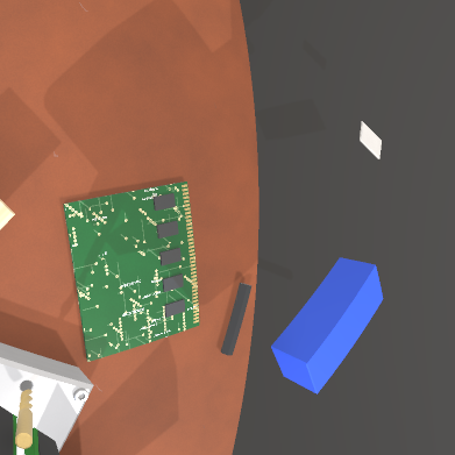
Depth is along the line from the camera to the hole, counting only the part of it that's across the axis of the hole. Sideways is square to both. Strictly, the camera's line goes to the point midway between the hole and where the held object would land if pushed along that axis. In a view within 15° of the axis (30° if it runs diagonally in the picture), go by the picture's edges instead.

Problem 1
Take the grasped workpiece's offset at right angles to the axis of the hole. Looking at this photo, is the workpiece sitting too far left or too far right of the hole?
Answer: It's sitting too far left.

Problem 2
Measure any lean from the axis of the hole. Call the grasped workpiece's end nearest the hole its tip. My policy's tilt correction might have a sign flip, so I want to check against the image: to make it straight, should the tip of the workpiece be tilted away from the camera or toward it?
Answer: The tip should be tilted toward the camera.

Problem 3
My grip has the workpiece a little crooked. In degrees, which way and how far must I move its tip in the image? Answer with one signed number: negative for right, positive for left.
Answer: 6°
